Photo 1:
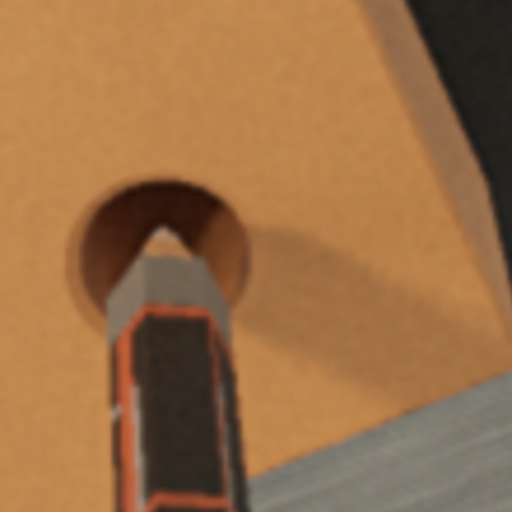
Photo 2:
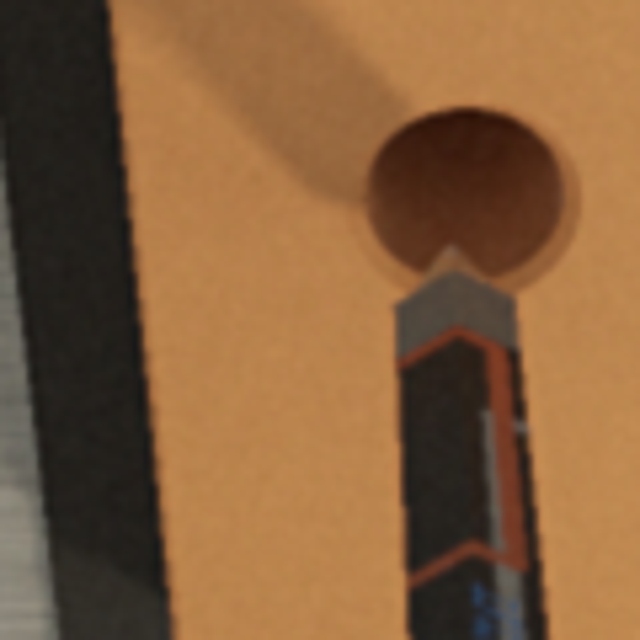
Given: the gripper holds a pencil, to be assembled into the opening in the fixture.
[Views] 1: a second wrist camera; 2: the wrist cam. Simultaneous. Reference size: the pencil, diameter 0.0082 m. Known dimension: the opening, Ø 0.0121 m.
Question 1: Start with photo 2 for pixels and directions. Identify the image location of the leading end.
[450, 252]
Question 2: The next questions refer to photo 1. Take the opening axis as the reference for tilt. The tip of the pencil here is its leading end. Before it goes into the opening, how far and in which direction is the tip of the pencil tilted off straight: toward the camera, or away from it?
4° toward the camera
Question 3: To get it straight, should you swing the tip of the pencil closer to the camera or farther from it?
farther
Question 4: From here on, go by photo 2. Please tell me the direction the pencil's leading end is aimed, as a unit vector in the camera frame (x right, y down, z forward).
[-0.02, -0.48, 0.88]
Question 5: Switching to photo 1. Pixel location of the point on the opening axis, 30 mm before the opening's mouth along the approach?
[167, 451]
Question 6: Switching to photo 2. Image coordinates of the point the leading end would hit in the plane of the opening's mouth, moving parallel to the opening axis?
[450, 242]
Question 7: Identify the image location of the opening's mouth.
[465, 203]
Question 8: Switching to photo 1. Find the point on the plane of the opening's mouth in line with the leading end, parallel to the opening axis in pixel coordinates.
[162, 227]
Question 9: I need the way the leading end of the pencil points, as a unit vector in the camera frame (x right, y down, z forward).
[-0.02, -0.48, 0.88]
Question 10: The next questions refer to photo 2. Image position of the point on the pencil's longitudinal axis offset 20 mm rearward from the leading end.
[461, 408]
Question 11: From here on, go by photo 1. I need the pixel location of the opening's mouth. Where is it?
[165, 265]
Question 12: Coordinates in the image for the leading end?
[162, 234]
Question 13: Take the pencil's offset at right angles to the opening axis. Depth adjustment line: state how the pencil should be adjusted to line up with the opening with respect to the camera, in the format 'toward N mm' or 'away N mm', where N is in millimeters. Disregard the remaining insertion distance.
away 2.8 mm
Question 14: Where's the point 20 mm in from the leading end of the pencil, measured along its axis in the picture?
[172, 371]
